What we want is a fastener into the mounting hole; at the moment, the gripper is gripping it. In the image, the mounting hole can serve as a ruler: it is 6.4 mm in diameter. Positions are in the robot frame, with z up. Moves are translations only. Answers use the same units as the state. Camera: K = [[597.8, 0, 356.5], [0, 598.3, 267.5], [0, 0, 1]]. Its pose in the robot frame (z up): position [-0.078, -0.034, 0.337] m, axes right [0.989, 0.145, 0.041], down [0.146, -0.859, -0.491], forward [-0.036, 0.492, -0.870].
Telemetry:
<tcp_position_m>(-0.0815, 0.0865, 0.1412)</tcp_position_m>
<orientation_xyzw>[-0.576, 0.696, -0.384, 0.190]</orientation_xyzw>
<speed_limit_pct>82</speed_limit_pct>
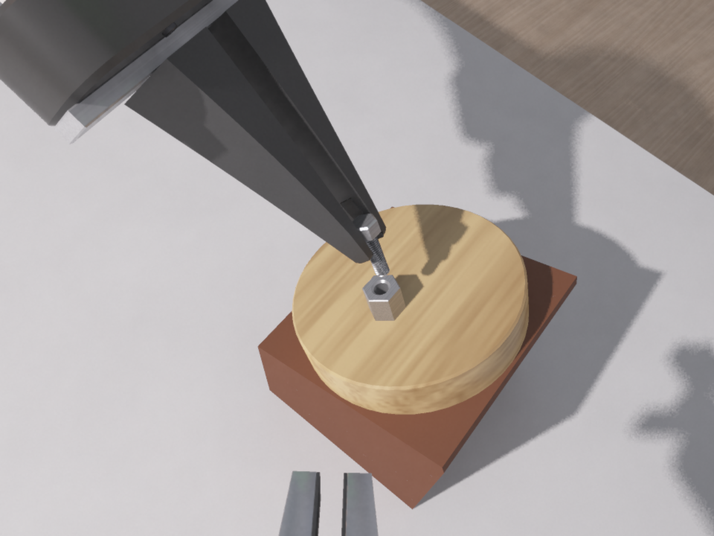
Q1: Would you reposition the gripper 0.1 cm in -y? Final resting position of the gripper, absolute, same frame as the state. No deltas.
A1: (-0.0815, 0.0855, 0.1412)

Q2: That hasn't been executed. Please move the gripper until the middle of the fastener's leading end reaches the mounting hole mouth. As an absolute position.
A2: (-0.0813, 0.0853, 0.1303)

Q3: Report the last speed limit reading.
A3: 82%
